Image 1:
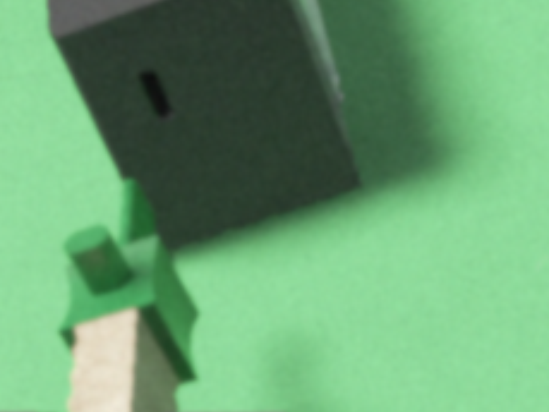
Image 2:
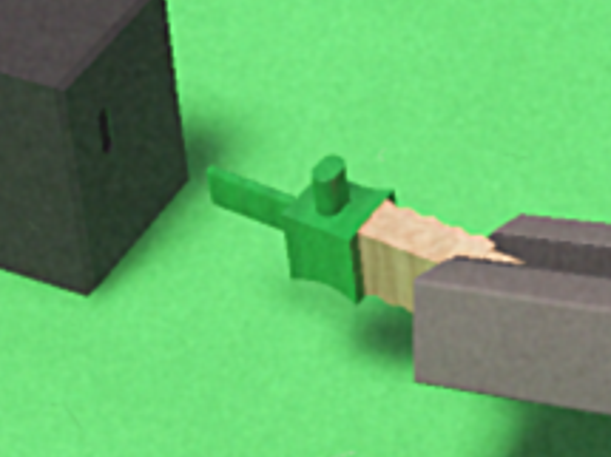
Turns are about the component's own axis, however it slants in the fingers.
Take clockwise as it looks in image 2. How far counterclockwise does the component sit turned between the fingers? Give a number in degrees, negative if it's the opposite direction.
27.2

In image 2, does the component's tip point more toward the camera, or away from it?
Away
